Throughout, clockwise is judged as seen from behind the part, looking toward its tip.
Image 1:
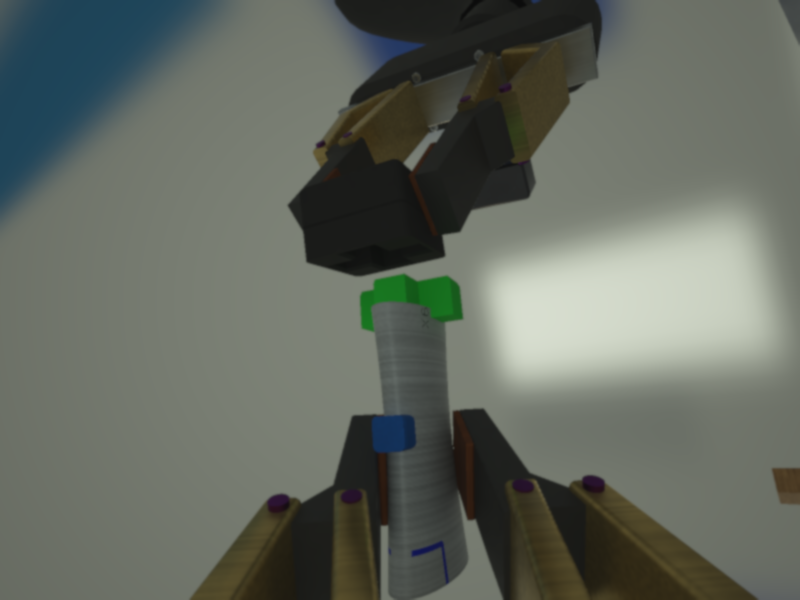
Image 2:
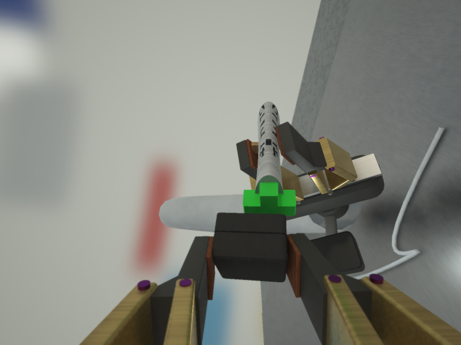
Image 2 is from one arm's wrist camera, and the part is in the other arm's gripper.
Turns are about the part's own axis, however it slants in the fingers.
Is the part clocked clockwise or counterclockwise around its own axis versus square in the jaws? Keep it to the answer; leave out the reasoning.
Counterclockwise
